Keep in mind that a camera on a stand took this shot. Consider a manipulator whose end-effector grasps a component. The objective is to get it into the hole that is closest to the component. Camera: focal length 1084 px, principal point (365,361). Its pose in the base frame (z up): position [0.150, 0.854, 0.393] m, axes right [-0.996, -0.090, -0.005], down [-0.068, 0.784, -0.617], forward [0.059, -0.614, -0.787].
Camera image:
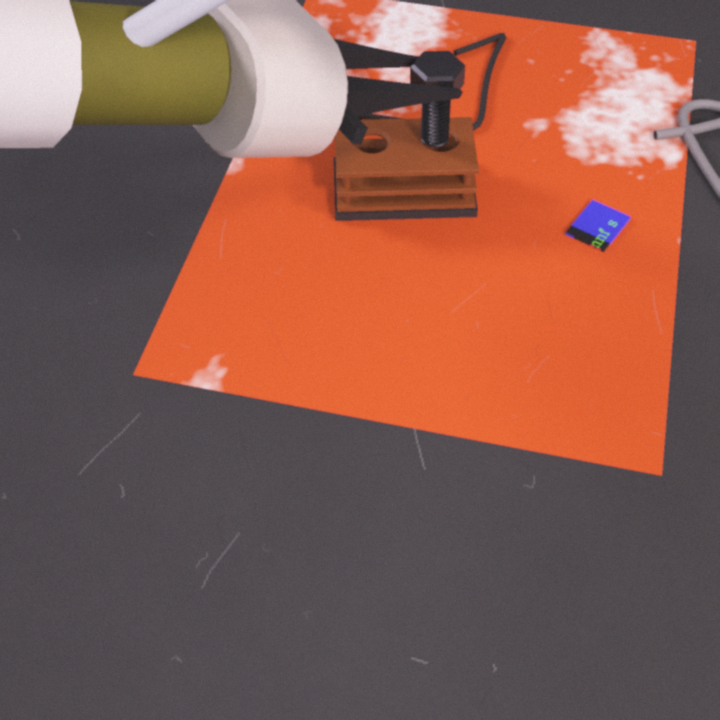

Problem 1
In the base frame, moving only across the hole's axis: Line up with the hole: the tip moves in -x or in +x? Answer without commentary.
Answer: -x
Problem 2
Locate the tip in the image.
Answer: (434,138)
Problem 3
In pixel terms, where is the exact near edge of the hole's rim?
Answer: (440,149)
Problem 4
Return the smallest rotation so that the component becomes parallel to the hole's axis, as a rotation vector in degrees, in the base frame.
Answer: [0, -1, 0]
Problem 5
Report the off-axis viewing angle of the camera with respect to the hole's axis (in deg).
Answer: 49.7°
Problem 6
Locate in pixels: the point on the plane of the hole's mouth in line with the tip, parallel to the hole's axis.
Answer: (434,141)
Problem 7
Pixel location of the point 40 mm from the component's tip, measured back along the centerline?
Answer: (437,79)
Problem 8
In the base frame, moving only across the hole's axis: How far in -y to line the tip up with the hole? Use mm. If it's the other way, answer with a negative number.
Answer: 2.4
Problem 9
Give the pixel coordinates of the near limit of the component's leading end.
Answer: (434,147)
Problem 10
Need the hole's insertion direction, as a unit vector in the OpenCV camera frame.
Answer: [0.00, 0.62, 0.79]
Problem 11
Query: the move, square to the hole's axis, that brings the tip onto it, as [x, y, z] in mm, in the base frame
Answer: [-3.3, -2.4, 0.0]
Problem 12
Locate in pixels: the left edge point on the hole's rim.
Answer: (425,138)
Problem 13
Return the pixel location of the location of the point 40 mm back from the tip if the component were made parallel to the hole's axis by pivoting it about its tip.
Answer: (438,79)
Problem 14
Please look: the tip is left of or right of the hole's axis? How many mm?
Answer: left, 3.3 mm
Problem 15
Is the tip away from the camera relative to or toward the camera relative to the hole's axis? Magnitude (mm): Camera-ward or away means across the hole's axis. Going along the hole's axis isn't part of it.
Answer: toward, 2.4 mm
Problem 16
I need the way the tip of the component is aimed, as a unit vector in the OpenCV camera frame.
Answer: [0.02, 0.62, 0.79]
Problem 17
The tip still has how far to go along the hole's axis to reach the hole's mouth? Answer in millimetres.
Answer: 2.3 mm
